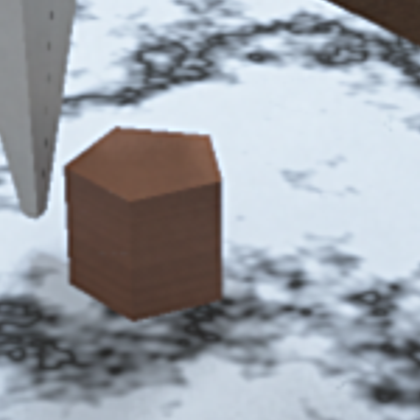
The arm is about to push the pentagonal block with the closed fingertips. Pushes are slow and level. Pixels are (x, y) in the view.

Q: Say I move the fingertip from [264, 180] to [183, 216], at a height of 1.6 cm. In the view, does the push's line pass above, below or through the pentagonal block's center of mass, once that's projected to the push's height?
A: Through it

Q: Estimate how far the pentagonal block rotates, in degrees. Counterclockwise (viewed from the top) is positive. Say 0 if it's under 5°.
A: 0
